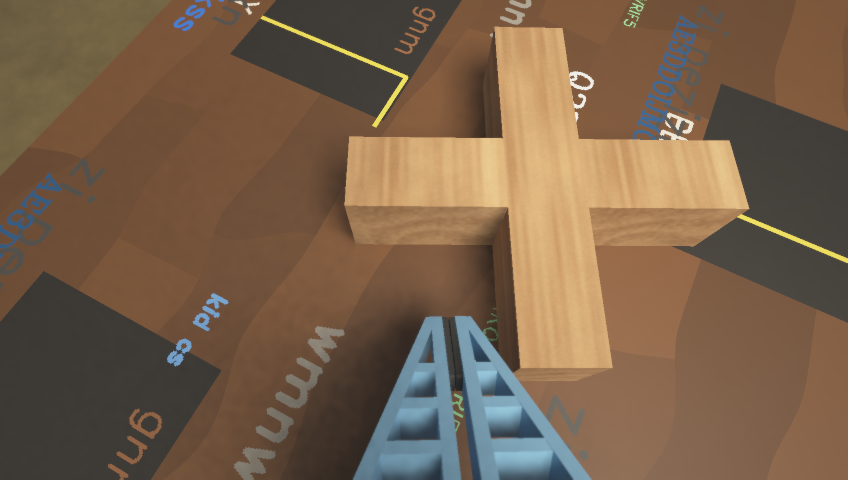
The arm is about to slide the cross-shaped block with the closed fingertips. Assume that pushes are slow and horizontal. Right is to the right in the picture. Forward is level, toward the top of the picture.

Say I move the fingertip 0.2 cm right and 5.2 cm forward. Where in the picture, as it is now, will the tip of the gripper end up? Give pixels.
(451, 163)

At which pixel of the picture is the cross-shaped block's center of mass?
(533, 195)

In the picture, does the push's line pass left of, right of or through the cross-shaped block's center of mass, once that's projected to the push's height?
Left of it

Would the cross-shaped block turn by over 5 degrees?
Yes

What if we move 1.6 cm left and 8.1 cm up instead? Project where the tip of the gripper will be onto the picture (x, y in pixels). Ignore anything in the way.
(358, 173)
